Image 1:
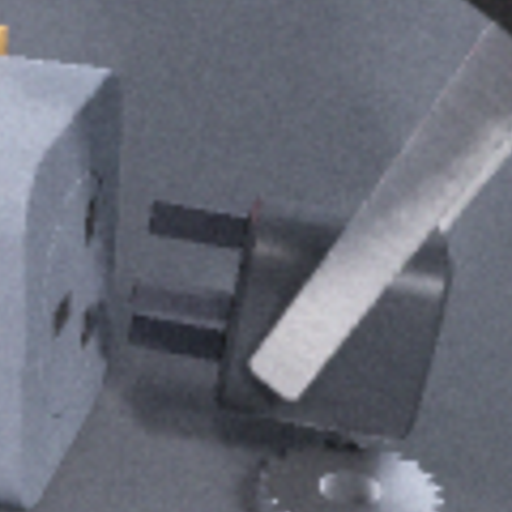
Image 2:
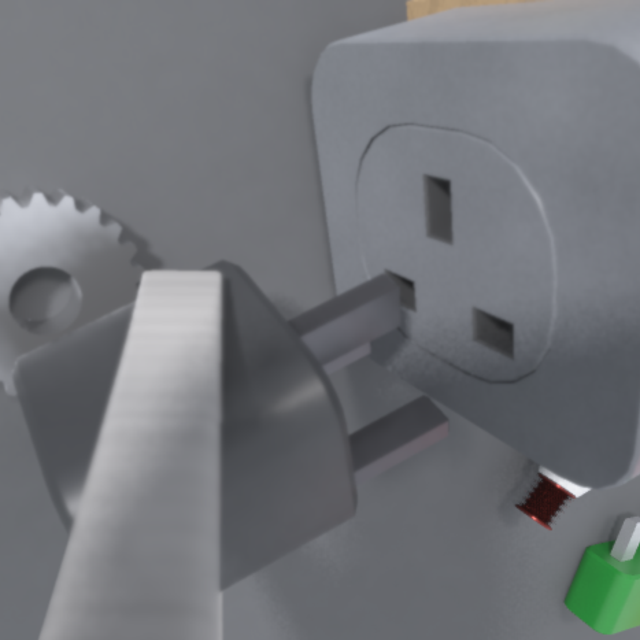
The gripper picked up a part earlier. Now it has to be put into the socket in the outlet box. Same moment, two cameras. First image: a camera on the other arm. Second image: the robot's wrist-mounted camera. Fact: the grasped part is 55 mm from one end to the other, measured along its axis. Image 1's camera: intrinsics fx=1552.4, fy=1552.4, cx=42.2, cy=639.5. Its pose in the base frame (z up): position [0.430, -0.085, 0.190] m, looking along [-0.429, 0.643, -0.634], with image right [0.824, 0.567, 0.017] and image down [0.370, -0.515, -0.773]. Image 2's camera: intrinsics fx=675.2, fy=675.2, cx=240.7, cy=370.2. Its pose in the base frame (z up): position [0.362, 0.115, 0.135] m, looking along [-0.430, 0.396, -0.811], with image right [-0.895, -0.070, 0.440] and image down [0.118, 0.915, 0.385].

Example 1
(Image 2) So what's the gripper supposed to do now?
Swing the part's rear end 4° toward the top of the picture and 9° toward the viewer, pivoting on its tip. Twist it 15° anticlockwise, as seen from its rear end. Move the part 8.4 mm toward the top of the picture and 5.1 mm toward the viewer. Then push it straight in.
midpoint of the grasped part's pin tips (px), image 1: (136, 281)
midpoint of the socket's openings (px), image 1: (74, 296)
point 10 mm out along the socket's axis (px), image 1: (125, 305)
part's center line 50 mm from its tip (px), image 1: (397, 329)
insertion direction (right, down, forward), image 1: [-0.95, -0.21, 0.23]
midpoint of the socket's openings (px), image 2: (440, 255)
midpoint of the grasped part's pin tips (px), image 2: (396, 332)
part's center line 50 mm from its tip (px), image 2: (111, 480)
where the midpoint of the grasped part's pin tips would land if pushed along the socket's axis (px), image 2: (442, 311)
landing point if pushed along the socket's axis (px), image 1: (89, 274)
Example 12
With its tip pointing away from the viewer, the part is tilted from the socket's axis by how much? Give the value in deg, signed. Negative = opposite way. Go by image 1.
-9
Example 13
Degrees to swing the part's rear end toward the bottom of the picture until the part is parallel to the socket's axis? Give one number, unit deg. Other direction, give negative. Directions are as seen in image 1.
-1
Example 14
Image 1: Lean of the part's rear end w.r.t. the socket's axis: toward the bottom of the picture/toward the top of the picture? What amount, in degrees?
down, 1°
